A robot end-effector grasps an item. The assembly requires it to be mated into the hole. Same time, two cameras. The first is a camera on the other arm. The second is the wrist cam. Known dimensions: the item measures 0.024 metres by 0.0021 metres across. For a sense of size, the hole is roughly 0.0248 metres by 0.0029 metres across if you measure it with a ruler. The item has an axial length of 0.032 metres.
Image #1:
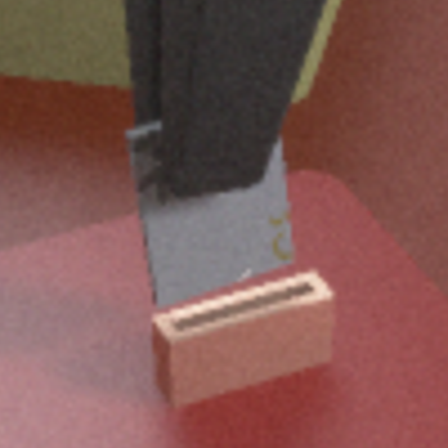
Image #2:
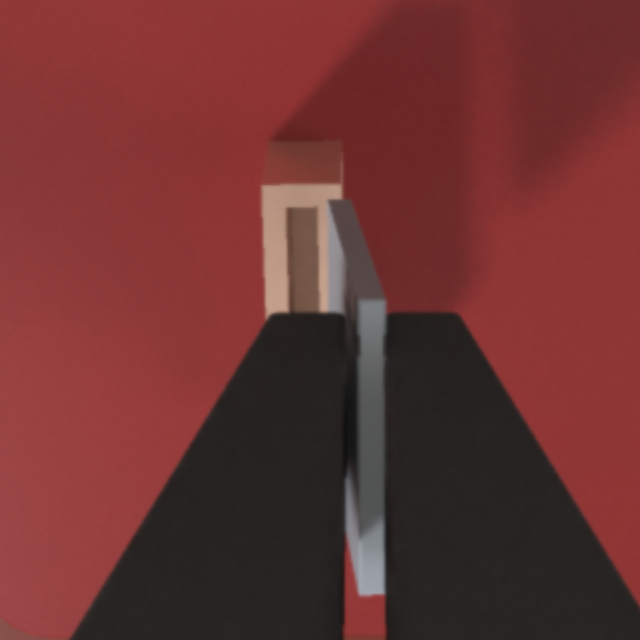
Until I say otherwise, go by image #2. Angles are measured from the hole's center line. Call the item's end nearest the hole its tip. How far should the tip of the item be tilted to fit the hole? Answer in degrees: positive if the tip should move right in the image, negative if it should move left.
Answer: +4.8°

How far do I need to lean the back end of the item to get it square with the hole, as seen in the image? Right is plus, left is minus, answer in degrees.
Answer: -4.8°

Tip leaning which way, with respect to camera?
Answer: Away from the camera.

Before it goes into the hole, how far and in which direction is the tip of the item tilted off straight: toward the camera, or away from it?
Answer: 4.8° away from the camera

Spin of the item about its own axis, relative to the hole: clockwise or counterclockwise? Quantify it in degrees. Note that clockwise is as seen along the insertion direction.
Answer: 0.6° clockwise

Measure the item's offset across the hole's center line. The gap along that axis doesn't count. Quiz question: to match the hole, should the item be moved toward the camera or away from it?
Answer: Away from it
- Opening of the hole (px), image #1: (244, 306)
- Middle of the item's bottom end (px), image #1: (224, 282)
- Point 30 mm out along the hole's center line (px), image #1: (245, 151)
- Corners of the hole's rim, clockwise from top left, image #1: (169, 321), (308, 281), (316, 291), (177, 332)
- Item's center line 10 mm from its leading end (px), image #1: (217, 231)
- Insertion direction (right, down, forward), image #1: [0.07, 0.69, 0.72]
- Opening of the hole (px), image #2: (304, 333)
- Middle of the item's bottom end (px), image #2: (339, 326)
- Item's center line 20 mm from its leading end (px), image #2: (358, 399)
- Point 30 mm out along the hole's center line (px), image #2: (294, 475)
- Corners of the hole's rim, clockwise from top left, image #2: (285, 207), (317, 206), (322, 452), (292, 453)
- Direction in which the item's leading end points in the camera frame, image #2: [-0.09, -0.31, 0.95]
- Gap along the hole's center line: 3.0 mm
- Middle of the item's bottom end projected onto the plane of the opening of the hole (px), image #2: (340, 313)
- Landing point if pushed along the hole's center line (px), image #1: (224, 297)
